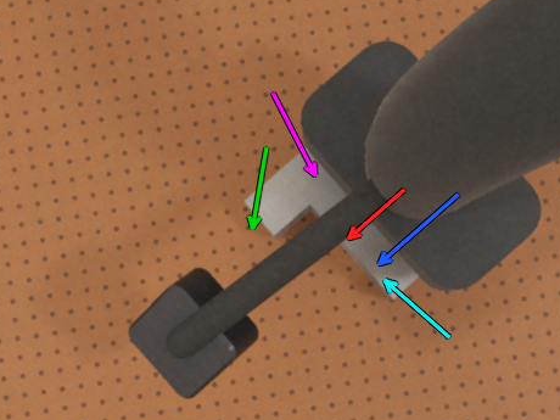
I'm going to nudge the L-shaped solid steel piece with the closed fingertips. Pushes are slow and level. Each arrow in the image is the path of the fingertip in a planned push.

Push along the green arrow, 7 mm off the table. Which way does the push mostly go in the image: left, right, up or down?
down

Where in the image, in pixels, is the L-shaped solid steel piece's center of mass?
(336, 218)

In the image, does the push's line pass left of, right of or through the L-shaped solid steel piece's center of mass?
Left of it

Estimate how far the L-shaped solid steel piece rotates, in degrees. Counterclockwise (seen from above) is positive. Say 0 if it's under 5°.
25
